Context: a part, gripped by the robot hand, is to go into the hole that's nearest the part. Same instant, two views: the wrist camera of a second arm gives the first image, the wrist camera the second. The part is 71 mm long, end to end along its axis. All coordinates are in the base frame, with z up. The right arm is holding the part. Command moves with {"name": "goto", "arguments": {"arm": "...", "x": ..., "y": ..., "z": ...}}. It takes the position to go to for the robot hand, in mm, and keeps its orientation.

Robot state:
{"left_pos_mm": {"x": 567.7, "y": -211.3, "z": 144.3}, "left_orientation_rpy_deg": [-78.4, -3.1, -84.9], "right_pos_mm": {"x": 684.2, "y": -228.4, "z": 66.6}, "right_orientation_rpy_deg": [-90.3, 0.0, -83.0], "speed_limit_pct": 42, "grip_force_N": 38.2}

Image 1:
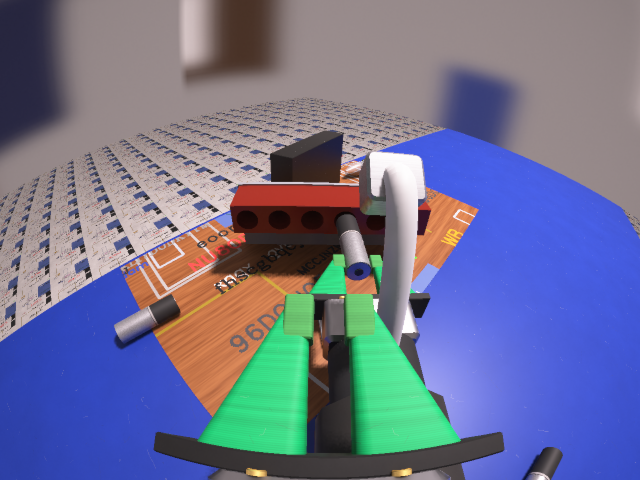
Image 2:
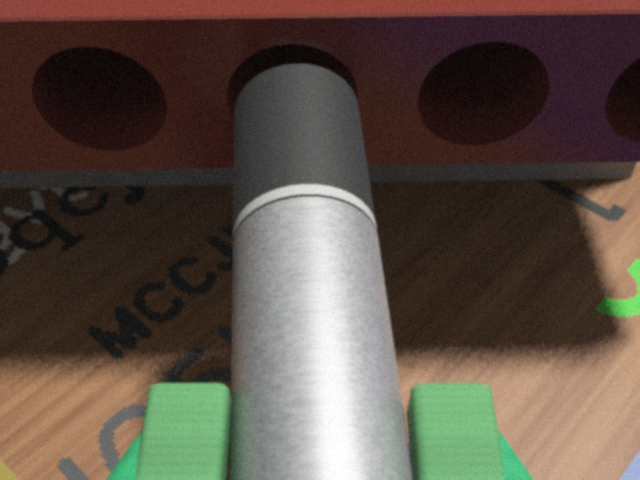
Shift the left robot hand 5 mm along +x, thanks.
{"name": "goto", "arguments": {"arm": "left", "x": 572.7, "y": -211.3, "z": 144.3}}
